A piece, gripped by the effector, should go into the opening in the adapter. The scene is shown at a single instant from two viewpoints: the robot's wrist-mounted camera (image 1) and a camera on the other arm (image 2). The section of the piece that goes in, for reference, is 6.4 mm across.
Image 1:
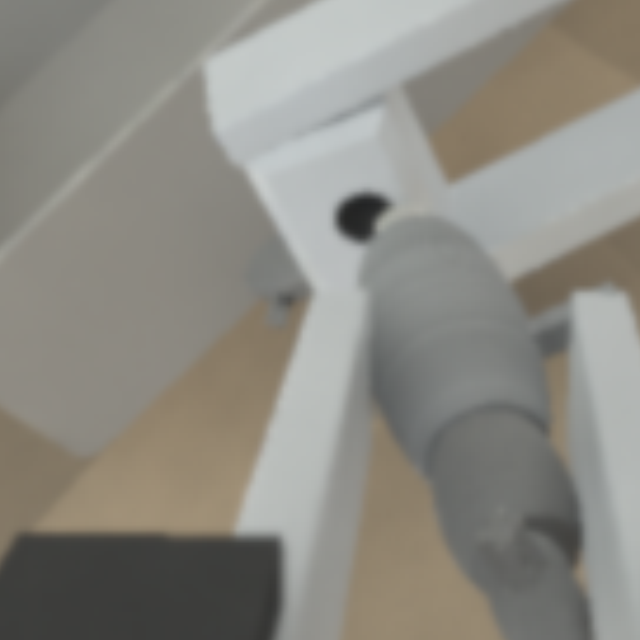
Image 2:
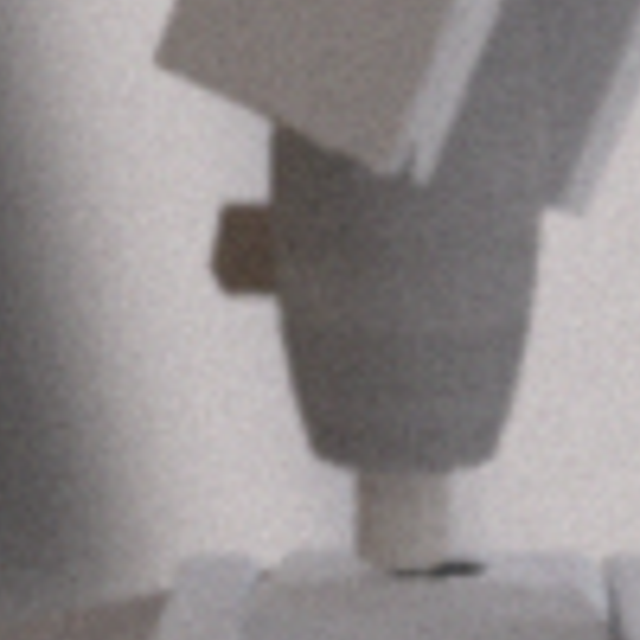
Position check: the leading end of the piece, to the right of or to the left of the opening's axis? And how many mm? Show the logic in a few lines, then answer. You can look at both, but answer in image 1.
Tip at (403, 228), opening at (365, 218)
Gap along the axis ≈ 1.5 mm
Pushed straight in, it lands at (402, 220)
Its miss has a component of 36.7 px to the right
Scale that way ≈ 8.82 px/mm
Offset = 36.7 / 8.82 = 4.2 mm
Final answer: Right, 4.2 mm

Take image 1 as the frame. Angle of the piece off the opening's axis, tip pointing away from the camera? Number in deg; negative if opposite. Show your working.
If it were straight, the piece would be seen about 36° from end-on
It's seen about 33° from end-on
Its rear end leans 36 - 33 = 3° nearer to the camera, so its tip points further from the camera
Final answer: 3

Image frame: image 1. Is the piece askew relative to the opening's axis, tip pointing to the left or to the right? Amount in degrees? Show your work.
Tip at (403, 228)
50 mm back along its center line: (509, 514)
If it were straight, that would be at (434, 551)
The difference has a component of 77.1 px to the right
At about 11.16 px/mm, that's 77.1 / 11.16 = 6.9 mm
Its rear end leans asin(6.9 / 50) = 8° that way, so its tip points to the left
Final answer: Left, 8°
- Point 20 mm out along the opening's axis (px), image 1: (373, 329)
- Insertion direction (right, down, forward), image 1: [-0.08, -0.63, 0.77]
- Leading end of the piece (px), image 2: (402, 555)
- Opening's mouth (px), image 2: (435, 568)
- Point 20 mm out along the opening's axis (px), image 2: (438, 273)
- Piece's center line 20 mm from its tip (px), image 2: (405, 258)
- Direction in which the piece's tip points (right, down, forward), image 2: [-0.02, 0.94, 0.33]
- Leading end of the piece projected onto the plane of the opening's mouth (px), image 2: (401, 577)
